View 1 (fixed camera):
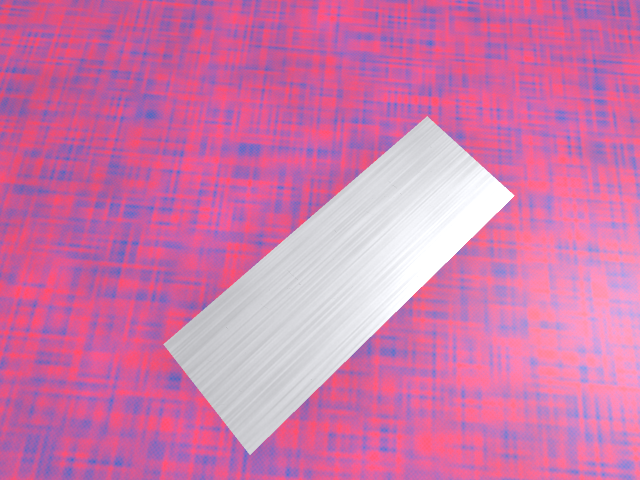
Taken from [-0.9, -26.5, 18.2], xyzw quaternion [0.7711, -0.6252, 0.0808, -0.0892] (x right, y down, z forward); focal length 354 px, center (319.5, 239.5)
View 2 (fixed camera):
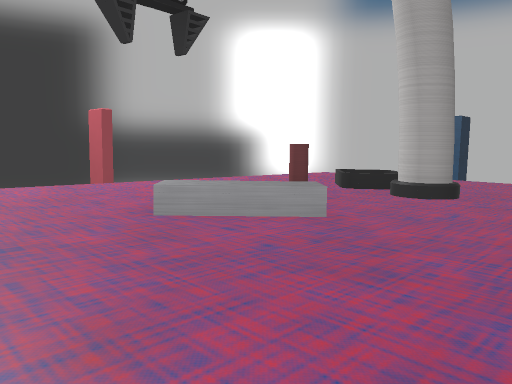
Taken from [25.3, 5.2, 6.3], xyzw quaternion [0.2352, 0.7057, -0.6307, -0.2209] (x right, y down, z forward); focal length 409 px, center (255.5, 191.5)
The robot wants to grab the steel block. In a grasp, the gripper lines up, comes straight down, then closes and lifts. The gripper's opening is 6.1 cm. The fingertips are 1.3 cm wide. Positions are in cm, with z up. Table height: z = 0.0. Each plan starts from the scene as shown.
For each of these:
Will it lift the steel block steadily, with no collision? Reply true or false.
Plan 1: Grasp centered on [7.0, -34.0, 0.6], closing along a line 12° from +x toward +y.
false
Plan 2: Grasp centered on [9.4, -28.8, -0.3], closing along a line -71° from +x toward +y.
false
